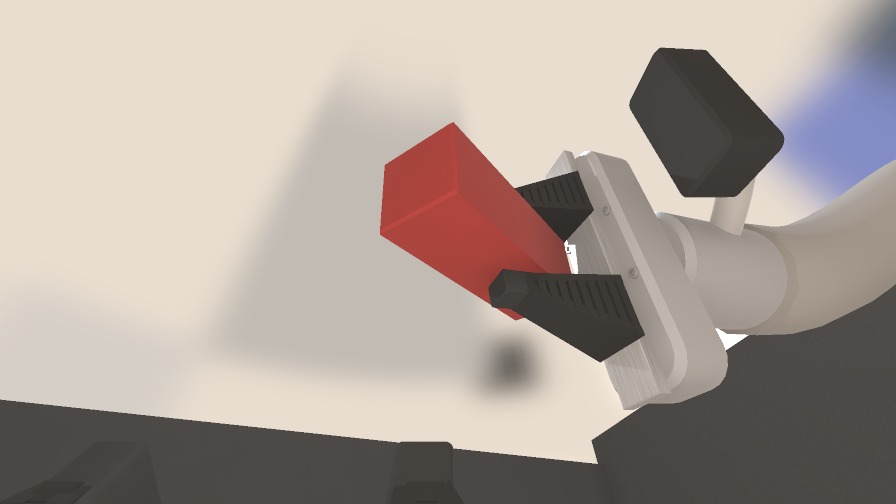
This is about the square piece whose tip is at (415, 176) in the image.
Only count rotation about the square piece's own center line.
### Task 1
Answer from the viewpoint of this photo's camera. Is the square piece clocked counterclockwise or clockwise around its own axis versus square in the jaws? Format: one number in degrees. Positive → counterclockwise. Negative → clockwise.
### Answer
-3
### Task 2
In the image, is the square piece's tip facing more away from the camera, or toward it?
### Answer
toward
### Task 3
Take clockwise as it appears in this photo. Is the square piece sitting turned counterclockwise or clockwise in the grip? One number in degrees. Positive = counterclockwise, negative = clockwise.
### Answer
-3
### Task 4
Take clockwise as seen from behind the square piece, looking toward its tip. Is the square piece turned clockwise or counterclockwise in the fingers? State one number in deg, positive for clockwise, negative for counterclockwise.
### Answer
-3
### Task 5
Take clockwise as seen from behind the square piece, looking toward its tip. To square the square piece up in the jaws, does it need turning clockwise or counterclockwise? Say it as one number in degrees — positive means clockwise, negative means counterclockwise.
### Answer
3
